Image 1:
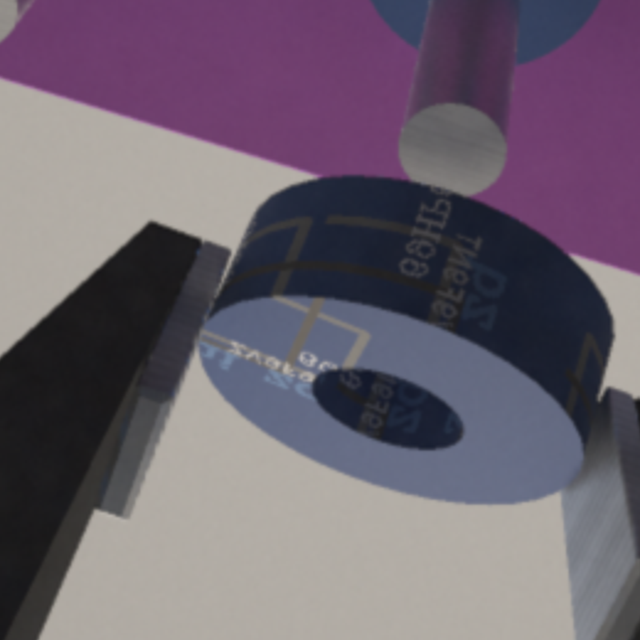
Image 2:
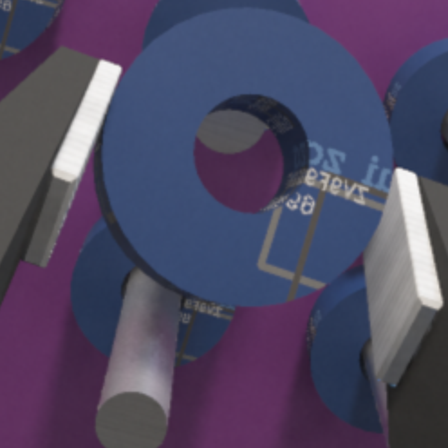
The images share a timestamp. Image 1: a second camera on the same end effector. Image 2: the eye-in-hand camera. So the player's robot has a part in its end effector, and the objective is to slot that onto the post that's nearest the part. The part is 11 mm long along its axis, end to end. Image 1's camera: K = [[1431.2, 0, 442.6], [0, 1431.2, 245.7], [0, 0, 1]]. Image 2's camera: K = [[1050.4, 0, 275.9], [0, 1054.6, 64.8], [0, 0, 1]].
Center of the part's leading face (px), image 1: (428, 292)
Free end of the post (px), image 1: (452, 151)
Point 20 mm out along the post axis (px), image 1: (433, 270)
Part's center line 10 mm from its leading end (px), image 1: (392, 395)
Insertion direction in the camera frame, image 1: [0.09, -0.56, 0.82]
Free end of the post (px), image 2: (229, 116)
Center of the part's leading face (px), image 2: (230, 164)
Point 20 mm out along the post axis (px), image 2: (229, 156)
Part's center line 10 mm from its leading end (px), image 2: (249, 154)
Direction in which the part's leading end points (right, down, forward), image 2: [-0.25, 0.19, 0.95]
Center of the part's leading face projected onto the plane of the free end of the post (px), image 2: (229, 117)
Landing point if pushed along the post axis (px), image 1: (451, 150)
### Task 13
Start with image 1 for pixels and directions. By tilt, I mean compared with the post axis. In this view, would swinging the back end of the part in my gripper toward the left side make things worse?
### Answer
Yes
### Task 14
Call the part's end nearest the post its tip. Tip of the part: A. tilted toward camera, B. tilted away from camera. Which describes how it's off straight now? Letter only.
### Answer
A
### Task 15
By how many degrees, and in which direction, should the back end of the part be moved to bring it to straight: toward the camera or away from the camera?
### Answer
23°, toward the camera
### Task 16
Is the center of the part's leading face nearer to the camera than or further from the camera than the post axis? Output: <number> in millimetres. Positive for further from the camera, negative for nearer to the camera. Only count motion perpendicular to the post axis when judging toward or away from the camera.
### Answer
0.0
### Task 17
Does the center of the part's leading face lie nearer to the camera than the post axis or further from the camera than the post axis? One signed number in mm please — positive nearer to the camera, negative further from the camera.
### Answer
0.0
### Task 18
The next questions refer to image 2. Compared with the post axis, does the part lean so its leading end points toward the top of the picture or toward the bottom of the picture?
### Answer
Down
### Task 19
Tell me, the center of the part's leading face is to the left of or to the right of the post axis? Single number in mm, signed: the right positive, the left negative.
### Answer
+0.1
